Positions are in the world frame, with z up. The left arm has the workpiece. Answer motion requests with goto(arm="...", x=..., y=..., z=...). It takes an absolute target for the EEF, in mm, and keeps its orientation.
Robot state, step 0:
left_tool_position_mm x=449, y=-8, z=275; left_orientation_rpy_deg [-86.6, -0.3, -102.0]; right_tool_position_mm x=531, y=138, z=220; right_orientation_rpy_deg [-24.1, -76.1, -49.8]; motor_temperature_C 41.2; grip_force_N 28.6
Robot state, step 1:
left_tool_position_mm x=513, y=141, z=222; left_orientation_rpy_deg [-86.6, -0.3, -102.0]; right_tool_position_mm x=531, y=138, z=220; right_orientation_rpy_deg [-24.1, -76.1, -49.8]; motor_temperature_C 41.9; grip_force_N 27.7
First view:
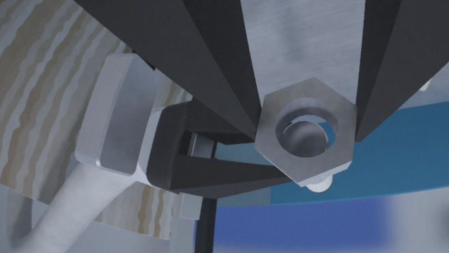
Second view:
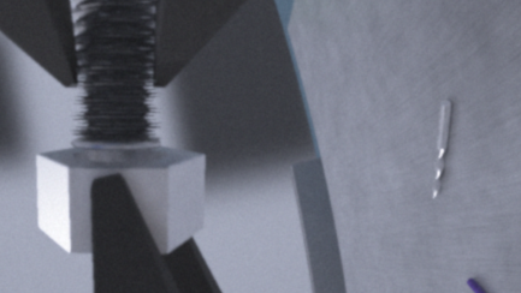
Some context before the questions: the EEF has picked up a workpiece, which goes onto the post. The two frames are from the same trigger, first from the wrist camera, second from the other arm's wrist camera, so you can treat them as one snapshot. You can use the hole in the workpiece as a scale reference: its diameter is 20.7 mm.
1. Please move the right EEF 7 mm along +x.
goto(arm="right", x=538, y=138, z=220)
